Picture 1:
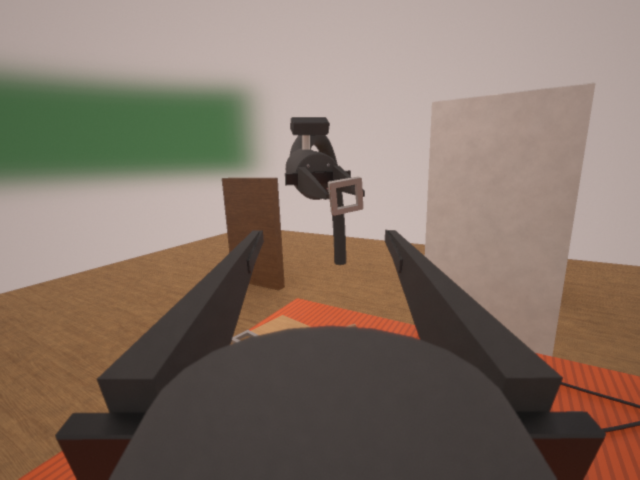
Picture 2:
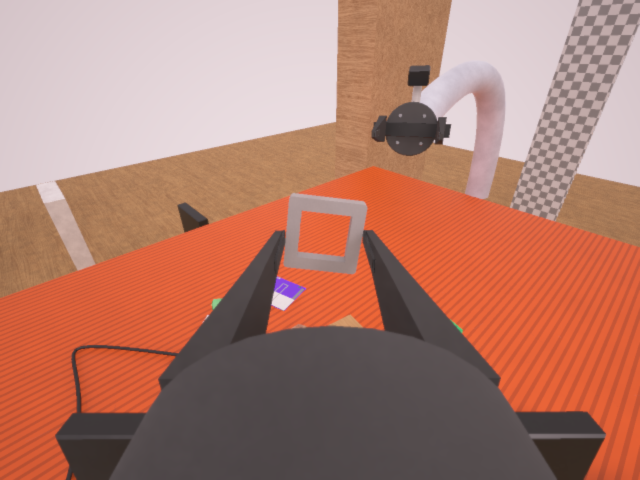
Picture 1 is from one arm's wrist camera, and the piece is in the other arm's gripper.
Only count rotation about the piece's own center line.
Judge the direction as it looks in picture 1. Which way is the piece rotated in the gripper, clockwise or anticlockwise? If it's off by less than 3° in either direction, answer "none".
anticlockwise
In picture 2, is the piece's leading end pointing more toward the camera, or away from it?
away
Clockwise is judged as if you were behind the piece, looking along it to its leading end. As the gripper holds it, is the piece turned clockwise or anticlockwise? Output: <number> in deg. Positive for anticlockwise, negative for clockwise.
-7
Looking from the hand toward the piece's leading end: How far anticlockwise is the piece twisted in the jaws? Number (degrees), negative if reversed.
-7
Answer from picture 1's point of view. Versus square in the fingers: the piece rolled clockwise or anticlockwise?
anticlockwise
